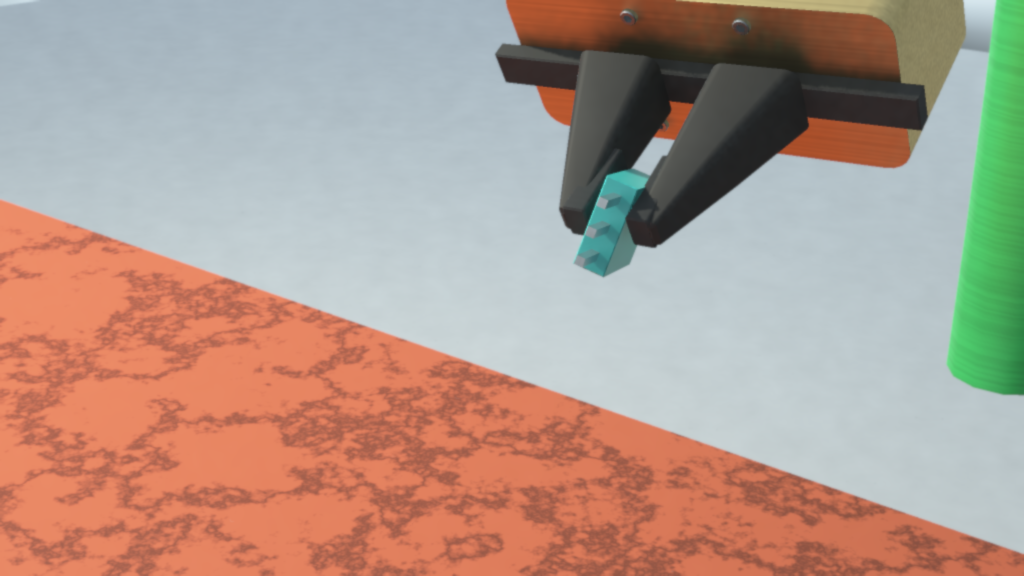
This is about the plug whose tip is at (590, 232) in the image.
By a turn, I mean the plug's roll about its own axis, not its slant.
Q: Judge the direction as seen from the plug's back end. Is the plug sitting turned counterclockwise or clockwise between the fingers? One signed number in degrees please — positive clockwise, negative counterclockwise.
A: -16.1
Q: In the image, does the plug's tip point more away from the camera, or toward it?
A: toward
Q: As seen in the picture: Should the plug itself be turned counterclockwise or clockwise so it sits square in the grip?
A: counterclockwise
